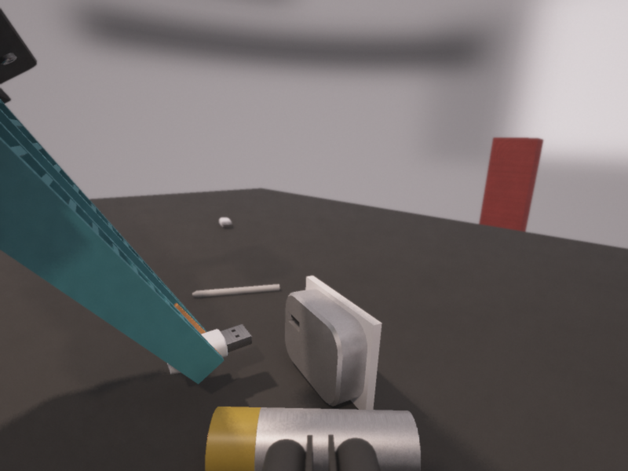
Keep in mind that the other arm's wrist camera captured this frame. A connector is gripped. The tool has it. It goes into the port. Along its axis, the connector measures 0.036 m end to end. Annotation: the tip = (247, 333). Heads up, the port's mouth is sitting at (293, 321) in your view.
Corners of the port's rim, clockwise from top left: (288, 311), (299, 322), (299, 332), (288, 320)
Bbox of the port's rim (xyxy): [288, 311, 299, 332]
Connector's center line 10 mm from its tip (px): (226, 340)
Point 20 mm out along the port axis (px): (255, 330)
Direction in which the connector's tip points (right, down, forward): [0.84, -0.19, 0.50]
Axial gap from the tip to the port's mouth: 23.3 mm
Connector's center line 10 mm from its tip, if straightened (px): (226, 338)
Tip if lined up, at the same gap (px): (248, 331)

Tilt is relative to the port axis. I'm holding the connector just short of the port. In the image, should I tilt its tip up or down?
Down

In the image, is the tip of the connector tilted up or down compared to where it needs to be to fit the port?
up

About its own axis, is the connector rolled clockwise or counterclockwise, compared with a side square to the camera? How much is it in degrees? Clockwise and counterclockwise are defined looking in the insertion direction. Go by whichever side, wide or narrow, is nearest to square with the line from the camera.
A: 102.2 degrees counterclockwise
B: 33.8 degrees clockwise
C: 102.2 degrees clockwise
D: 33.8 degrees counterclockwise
B

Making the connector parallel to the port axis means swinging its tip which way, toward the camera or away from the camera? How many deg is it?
0.0 degrees

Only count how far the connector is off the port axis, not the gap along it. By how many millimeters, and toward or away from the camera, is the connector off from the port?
3.1 mm away from the camera.
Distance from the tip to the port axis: 3.2 mm
